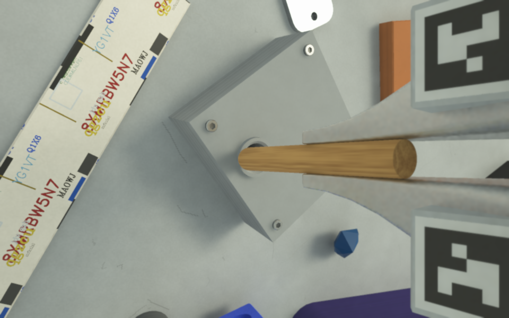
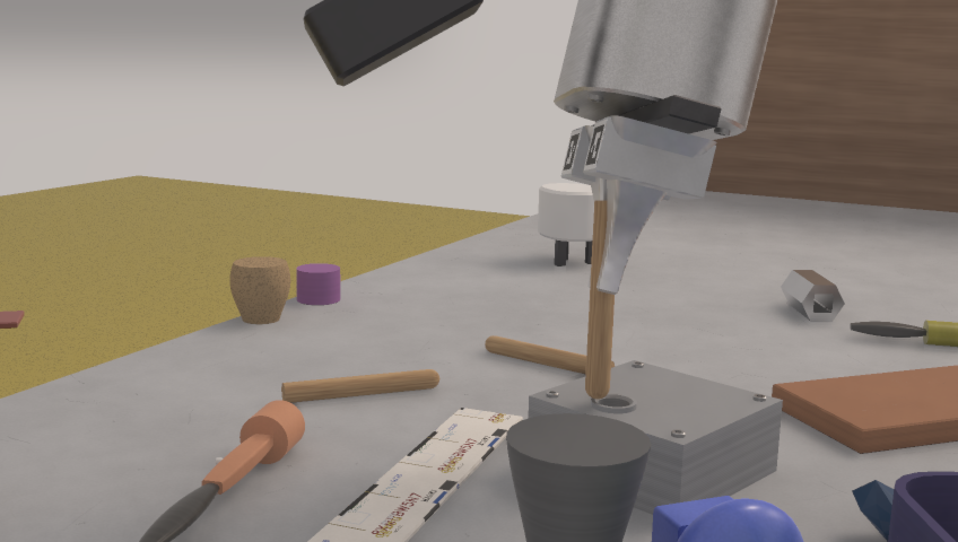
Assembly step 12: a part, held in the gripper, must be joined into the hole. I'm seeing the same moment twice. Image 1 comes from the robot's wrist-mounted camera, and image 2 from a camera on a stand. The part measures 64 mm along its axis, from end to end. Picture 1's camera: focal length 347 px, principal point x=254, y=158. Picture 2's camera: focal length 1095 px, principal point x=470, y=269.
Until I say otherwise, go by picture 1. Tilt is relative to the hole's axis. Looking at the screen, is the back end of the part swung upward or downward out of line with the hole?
upward
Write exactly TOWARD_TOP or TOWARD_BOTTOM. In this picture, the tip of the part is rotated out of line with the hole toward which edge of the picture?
TOWARD_BOTTOM
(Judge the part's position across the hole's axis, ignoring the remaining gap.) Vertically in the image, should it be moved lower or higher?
Higher
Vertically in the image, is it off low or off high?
Low
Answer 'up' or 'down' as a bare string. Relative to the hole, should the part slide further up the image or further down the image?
up
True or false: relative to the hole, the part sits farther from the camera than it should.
False
